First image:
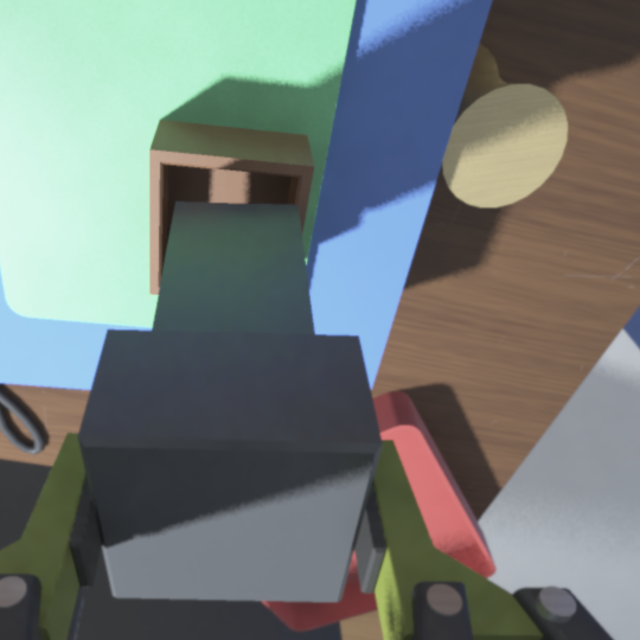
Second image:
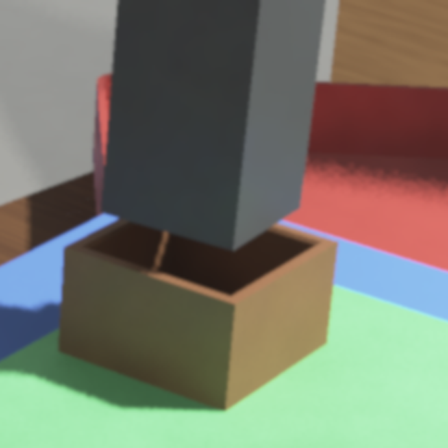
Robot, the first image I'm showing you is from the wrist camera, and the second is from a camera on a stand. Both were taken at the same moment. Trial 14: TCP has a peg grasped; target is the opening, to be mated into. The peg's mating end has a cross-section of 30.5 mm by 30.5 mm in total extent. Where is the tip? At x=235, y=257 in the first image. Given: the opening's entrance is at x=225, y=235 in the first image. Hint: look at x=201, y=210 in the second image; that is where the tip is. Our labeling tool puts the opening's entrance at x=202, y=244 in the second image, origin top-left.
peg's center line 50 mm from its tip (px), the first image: x=232, y=380
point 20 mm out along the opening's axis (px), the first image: x=224, y=272
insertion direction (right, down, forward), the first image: [0.01, -0.66, 0.75]
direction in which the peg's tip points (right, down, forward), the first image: [0.01, -0.69, 0.73]
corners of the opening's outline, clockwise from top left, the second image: x=86, y=246, x=178, y=198, x=316, y=242, x=229, y=294
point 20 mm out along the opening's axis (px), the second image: x=210, y=152
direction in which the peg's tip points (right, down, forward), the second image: [-0.08, 0.89, 0.45]
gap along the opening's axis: 5.5 mm
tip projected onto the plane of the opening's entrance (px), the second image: x=199, y=235
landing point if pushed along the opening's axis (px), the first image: x=235, y=248
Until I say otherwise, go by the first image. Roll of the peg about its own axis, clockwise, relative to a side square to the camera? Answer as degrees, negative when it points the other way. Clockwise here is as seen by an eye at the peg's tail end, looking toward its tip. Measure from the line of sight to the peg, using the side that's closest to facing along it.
0
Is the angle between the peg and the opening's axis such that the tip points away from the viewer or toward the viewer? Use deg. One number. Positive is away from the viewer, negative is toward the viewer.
-2
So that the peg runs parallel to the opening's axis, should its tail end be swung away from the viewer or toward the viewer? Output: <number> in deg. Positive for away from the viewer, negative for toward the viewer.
-2
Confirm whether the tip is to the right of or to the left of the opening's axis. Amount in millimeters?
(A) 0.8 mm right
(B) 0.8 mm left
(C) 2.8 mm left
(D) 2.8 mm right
D
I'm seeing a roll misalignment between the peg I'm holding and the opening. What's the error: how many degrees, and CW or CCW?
4° CCW
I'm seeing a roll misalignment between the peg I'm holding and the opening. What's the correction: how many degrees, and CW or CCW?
4° CW
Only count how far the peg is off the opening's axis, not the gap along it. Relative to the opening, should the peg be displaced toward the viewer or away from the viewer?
Toward the viewer
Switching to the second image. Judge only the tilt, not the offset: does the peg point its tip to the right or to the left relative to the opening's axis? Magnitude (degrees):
left, 1°
